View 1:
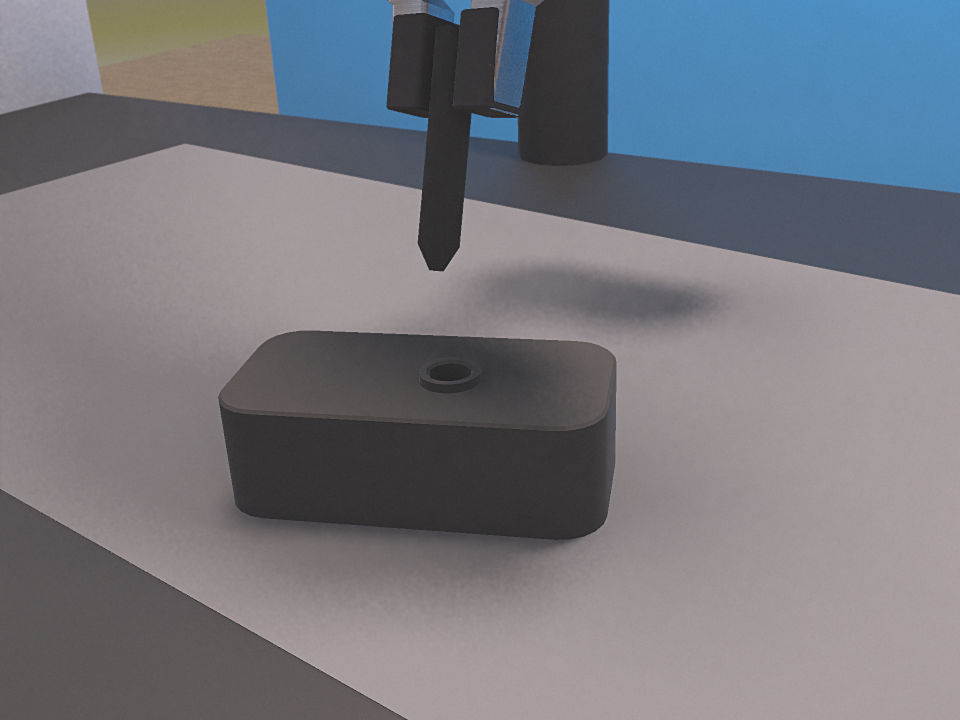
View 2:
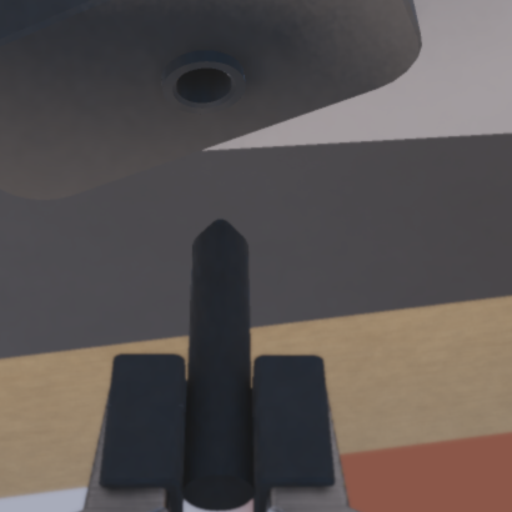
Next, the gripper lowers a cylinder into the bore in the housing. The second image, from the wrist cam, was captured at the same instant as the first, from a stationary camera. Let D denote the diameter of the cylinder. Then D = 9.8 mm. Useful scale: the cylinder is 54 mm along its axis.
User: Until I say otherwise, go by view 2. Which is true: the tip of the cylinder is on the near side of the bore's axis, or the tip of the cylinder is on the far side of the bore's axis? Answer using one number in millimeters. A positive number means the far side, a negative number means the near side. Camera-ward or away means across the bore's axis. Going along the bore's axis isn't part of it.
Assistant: 3
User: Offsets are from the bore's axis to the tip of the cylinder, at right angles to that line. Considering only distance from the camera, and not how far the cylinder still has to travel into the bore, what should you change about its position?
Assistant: Move it closer to the camera
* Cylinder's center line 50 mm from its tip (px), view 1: [455, 50]
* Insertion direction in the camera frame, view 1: [0.04, 0.90, 0.43]
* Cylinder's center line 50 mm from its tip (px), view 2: [218, 465]
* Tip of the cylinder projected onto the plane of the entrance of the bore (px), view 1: [442, 375]
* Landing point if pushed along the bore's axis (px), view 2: [206, 98]
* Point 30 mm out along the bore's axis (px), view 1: [443, 254]
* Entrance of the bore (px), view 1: [449, 370]
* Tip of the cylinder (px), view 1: [436, 270]
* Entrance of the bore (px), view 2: [204, 88]
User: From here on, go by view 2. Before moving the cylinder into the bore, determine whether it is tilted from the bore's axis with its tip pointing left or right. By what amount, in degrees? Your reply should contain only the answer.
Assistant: Right, 5 degrees
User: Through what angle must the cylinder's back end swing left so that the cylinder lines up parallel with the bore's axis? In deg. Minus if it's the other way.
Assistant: -5
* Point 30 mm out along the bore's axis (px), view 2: [221, 234]
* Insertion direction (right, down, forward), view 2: [-0.13, -0.94, 0.32]
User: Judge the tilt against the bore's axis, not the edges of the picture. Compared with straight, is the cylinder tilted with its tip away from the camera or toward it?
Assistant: It's tilted with its tip away from the camera.
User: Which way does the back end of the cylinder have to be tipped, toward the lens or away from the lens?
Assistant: Away from the lens
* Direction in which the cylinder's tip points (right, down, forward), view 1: [-0.09, 0.99, 0.09]
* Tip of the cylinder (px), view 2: [220, 226]
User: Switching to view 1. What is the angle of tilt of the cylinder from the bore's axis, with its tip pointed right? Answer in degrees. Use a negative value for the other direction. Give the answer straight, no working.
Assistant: -9
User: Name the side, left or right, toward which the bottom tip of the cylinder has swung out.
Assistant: left
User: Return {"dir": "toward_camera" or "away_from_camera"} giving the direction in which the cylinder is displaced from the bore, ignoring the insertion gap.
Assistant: {"dir": "toward_camera"}
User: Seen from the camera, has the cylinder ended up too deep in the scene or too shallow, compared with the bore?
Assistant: Too shallow
